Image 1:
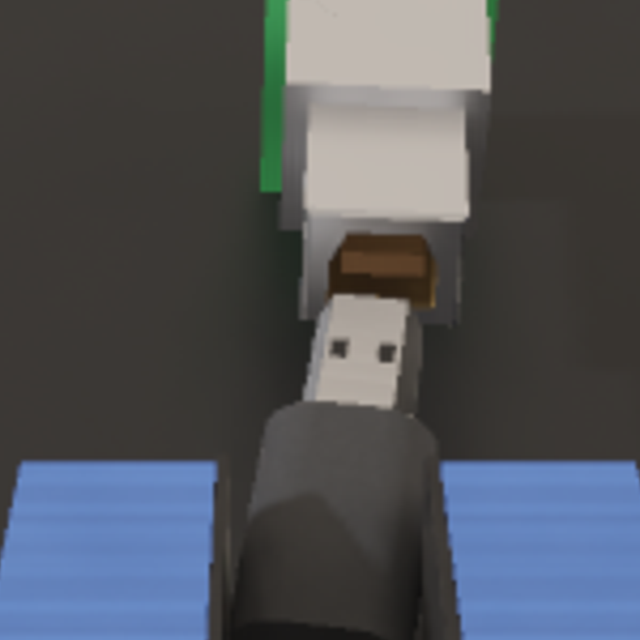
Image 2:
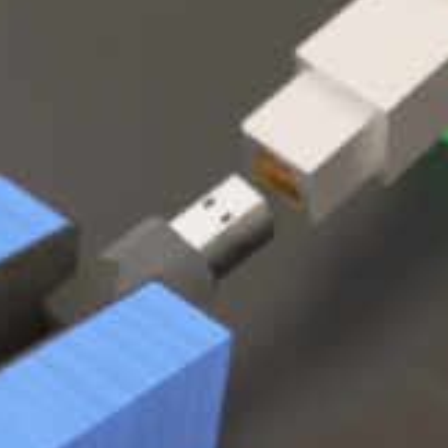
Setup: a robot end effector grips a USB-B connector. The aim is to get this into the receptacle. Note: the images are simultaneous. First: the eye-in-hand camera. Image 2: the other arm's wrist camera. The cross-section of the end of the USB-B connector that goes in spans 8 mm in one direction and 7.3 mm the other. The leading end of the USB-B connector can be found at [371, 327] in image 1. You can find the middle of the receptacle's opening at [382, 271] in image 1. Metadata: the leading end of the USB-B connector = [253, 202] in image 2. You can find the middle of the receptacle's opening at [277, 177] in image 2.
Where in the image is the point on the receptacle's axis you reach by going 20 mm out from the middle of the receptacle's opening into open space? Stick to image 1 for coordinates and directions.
[382, 463]
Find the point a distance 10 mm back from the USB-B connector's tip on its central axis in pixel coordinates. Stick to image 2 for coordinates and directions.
[197, 245]
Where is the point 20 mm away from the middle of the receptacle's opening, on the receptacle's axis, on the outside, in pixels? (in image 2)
[173, 269]
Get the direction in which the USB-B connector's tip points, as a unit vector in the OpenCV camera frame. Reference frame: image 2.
[0.74, -0.62, 0.28]
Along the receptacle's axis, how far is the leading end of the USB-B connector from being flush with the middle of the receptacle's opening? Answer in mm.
4.0 mm
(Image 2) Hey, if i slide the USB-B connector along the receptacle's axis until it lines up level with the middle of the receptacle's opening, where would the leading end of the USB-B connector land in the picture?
[273, 184]
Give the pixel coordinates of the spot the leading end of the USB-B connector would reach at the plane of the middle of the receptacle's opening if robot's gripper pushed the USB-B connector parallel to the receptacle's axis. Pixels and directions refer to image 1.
[371, 291]
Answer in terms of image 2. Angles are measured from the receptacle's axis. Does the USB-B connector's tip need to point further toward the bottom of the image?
No
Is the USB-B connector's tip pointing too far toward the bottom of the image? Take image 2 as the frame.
Yes
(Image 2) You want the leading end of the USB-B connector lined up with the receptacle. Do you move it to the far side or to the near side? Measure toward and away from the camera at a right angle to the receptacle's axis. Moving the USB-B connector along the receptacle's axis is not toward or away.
Near side
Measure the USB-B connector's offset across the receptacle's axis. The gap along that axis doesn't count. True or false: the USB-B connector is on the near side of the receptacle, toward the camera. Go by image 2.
False
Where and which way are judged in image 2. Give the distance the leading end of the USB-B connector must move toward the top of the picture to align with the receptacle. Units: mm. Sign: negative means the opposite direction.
0.4
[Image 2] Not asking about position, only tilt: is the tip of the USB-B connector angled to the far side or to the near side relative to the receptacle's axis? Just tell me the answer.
Near side
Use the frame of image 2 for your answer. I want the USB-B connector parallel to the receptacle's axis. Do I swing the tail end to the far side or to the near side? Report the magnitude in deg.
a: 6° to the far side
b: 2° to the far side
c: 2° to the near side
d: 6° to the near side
d
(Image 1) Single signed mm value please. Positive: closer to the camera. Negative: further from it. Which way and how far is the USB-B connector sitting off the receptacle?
-2.1
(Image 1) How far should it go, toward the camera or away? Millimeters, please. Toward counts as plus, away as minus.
+2.1 mm
